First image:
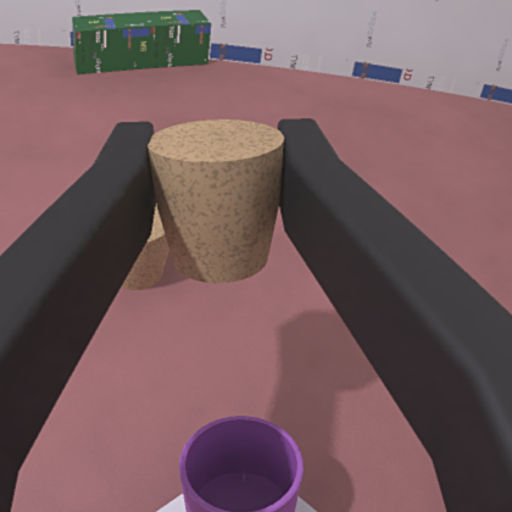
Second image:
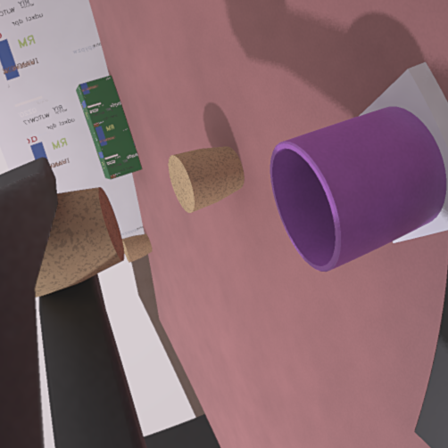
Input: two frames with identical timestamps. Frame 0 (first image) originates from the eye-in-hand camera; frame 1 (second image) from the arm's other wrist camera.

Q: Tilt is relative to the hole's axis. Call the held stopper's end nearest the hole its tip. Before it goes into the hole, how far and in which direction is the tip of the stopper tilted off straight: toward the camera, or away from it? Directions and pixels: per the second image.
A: 7.5° toward the camera
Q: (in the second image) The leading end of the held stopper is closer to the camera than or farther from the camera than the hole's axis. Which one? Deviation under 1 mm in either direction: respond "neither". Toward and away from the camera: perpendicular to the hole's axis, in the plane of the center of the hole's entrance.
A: Farther
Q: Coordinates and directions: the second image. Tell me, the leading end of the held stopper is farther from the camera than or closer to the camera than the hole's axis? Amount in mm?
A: Farther, 26.9 mm
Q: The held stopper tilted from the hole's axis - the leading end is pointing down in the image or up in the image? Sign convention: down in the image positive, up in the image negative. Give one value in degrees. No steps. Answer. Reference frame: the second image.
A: +3.3
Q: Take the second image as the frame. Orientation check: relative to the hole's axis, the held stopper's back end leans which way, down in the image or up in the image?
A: Up
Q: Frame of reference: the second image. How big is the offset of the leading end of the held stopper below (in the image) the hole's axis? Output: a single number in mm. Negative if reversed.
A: -12.5
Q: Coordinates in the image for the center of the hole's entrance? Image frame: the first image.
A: (241, 463)
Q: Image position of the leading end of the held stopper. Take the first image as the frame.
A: (220, 257)
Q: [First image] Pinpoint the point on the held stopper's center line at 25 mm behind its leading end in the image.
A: (216, 155)
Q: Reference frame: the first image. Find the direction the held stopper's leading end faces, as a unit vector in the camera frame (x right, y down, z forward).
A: [0.03, 0.92, 0.40]
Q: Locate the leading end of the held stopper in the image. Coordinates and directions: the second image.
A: (112, 223)
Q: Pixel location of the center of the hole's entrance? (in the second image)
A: (301, 207)
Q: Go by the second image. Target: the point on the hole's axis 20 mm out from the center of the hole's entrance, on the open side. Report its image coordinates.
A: (223, 237)
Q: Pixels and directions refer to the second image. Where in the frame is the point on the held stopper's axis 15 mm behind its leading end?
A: (63, 239)
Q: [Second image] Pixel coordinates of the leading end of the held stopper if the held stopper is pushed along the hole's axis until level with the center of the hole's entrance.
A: (248, 174)
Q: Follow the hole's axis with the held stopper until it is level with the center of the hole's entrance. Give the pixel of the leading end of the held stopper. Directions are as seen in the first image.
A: (223, 375)
